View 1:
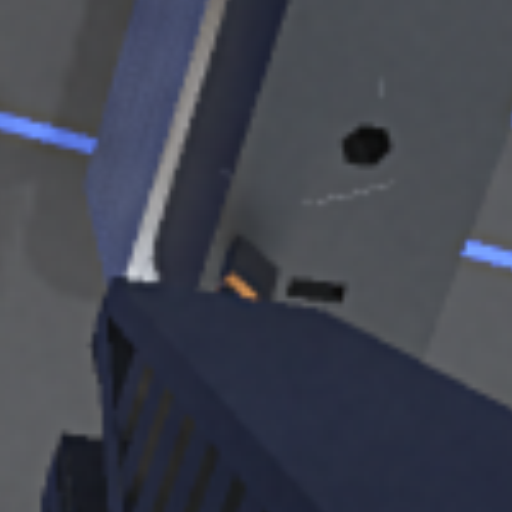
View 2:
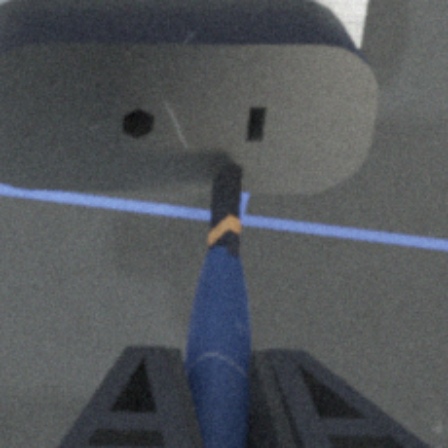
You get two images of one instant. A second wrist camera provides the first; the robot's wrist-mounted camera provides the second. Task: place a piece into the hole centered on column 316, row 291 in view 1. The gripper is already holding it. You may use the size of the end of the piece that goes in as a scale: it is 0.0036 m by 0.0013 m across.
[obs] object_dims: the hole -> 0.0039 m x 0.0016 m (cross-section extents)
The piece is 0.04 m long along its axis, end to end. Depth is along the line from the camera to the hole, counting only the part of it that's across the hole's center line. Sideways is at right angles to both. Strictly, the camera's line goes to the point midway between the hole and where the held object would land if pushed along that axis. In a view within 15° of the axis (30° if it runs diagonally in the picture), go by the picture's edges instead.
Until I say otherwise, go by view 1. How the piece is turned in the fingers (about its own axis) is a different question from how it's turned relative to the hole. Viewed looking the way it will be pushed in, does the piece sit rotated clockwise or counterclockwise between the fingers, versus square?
clockwise
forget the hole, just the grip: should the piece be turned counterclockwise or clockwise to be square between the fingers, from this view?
counterclockwise
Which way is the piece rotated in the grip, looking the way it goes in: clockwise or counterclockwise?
clockwise
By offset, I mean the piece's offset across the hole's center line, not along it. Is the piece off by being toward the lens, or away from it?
Toward the lens, 5.0 mm.
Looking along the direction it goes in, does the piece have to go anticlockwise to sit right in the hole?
Yes
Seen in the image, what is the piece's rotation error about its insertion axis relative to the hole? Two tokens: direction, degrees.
clockwise 28
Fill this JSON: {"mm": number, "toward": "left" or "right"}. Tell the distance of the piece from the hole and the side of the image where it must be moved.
{"mm": 3.3, "toward": "right"}
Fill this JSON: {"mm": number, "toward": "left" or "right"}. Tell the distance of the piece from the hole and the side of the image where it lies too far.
{"mm": 3.3, "toward": "left"}
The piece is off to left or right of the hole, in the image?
Left
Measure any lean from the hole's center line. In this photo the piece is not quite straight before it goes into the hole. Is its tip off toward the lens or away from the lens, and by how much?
Away from the lens, 18°
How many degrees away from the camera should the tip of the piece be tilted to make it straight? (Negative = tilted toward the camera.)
-18°
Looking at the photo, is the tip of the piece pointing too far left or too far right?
It's pointing too far right.
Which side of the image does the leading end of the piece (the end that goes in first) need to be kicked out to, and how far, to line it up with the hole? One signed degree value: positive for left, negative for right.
11°
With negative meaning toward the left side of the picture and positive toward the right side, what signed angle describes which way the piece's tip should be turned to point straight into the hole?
-11°
